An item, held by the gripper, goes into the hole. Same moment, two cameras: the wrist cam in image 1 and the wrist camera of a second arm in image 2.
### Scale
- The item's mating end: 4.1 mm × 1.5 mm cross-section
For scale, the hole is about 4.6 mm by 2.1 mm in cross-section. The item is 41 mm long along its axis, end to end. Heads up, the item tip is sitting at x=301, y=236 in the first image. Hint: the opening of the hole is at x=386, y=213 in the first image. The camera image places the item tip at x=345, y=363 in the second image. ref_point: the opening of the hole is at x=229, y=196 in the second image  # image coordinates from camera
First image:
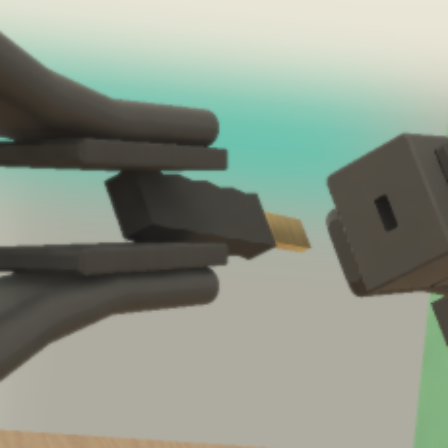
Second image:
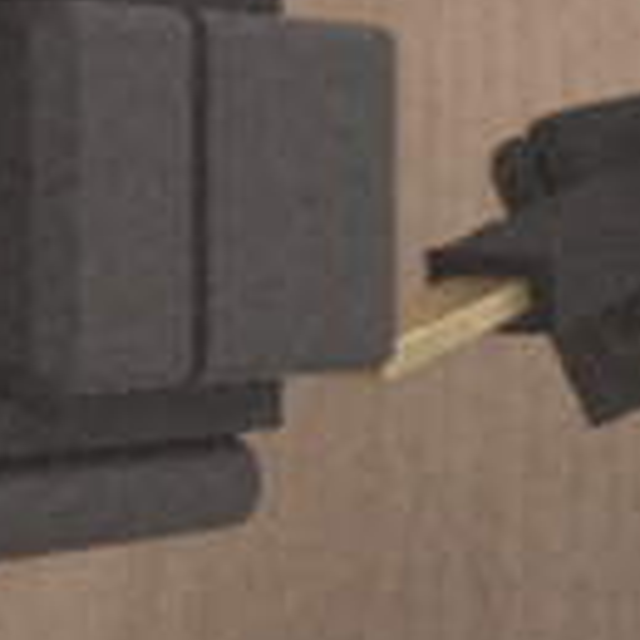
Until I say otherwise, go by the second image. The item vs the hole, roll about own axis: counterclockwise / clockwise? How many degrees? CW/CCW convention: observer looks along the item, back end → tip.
1° counterclockwise
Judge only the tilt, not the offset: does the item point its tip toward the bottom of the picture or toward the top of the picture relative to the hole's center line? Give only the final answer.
Down
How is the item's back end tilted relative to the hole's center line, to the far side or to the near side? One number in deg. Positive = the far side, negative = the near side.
-1
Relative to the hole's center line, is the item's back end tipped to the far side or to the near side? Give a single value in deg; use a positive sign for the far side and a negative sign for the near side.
-1
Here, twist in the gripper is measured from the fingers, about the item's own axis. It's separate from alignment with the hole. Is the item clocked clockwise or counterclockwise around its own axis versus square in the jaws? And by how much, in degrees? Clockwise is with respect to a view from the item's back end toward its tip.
25° counterclockwise
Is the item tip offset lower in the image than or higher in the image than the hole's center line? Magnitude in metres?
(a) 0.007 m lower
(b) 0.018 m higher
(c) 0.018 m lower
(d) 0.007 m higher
a
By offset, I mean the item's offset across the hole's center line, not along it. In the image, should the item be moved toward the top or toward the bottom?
Top
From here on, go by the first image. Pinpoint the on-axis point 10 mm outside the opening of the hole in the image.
x=342, y=213
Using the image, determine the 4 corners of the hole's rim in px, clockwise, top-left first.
x=373, y=200, x=386, y=193, x=398, y=226, x=386, y=233
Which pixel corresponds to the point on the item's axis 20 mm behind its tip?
x=226, y=221
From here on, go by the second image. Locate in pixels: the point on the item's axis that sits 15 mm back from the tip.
x=506, y=285
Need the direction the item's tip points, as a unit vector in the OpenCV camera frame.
[-0.51, 0.21, -0.84]
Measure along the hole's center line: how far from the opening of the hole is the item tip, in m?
0.009 m
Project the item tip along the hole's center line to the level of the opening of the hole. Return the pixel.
x=233, y=372
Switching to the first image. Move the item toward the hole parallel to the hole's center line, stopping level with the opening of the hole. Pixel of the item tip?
x=341, y=234
